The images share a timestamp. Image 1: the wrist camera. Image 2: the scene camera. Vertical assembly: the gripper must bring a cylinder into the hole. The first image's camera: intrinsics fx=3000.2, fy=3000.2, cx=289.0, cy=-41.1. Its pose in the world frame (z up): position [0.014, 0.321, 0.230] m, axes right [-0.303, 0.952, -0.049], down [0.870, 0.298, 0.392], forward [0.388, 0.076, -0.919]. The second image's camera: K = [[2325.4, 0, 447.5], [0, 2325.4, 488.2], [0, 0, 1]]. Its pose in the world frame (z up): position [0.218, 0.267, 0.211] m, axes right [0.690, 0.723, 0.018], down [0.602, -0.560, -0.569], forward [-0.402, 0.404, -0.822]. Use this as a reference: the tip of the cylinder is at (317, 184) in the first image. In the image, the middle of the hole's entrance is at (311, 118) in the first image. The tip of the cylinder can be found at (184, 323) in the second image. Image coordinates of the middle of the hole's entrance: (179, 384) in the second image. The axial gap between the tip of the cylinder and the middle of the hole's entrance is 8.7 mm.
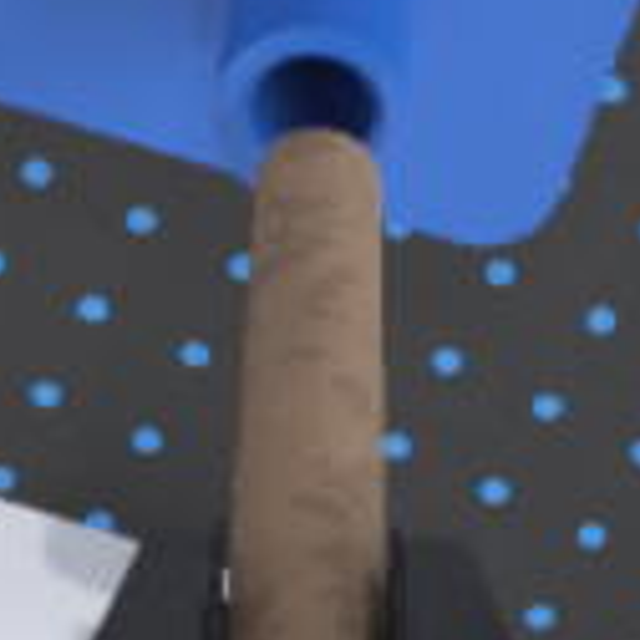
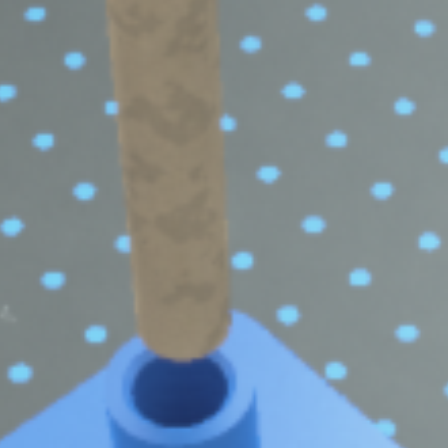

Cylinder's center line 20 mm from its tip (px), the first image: (313, 336)
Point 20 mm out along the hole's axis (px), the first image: (298, 253)
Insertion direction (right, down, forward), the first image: [0.05, -0.39, 0.92]
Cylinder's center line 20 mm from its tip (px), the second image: (173, 170)
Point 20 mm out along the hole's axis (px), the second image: (161, 244)
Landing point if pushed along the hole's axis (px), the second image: (191, 381)
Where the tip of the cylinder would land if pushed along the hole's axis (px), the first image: (322, 128)
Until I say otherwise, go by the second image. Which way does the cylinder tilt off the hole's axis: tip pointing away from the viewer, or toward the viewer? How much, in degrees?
1° toward
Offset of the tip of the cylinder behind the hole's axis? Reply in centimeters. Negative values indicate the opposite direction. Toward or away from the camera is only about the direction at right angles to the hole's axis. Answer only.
0.0
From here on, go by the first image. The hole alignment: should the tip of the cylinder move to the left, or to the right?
Left
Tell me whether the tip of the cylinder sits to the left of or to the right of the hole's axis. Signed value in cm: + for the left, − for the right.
-0.1
